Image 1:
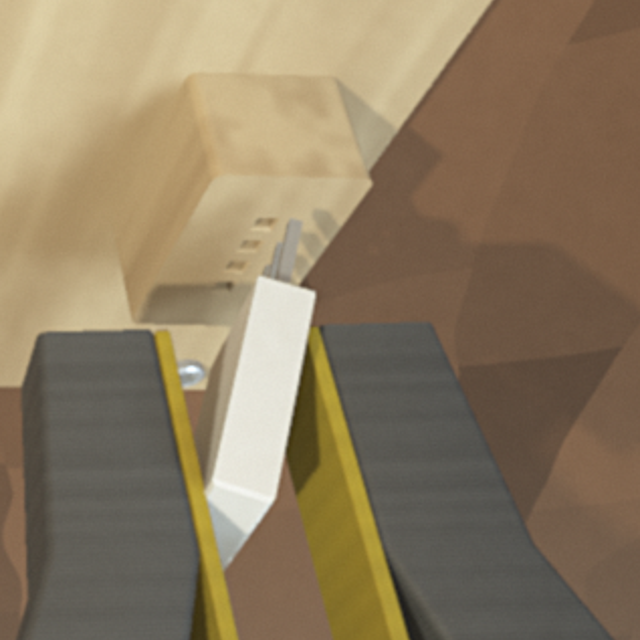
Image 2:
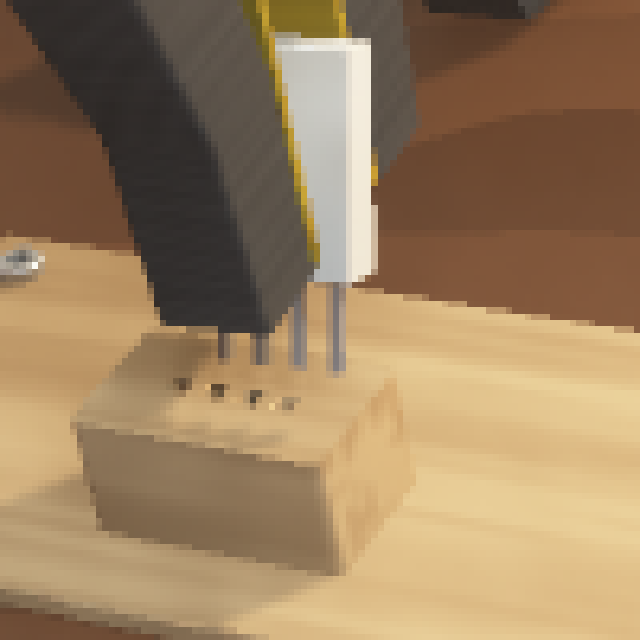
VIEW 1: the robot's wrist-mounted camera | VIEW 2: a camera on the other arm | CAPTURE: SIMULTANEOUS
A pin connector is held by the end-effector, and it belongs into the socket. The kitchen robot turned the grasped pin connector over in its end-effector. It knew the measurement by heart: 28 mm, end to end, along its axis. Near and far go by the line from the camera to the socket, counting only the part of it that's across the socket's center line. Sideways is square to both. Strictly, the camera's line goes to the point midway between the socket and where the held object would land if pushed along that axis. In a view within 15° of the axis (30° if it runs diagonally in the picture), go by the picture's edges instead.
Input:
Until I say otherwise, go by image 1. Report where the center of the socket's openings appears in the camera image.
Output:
[243, 256]
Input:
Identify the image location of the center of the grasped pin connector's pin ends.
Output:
[276, 257]
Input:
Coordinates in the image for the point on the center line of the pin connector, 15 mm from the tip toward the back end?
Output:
[245, 399]
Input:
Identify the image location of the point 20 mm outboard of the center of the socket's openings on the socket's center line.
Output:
[295, 453]
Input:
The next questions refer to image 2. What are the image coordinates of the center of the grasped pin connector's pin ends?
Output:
[281, 365]
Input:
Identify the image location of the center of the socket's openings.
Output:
[231, 394]
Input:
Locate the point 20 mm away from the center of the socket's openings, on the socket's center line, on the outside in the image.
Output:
[185, 196]
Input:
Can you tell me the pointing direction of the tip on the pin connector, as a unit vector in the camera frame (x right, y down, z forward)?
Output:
[0.01, 0.99, 0.12]
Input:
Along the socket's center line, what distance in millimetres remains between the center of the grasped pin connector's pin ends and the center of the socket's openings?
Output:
3.9 mm
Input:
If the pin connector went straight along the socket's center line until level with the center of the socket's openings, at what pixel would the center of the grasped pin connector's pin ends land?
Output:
[289, 403]
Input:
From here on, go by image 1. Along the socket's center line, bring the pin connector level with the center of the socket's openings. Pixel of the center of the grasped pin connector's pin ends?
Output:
[266, 221]
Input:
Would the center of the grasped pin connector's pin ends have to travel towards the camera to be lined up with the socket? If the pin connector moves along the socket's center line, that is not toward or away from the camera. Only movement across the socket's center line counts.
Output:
no
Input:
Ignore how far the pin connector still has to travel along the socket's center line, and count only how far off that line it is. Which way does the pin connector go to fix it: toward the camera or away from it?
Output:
Away from the camera, 5.0 mm.
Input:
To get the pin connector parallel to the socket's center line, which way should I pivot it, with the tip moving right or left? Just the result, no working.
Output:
left
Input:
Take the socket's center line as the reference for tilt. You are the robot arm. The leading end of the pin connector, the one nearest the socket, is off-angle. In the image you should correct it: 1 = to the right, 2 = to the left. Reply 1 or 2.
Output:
2
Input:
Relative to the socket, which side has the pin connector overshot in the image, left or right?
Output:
Right
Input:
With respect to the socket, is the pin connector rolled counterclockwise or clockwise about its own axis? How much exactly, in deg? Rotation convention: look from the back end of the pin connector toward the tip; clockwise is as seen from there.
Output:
5° counterclockwise
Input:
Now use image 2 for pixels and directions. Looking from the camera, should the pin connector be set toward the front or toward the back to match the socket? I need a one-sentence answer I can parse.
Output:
It should be set toward the back.
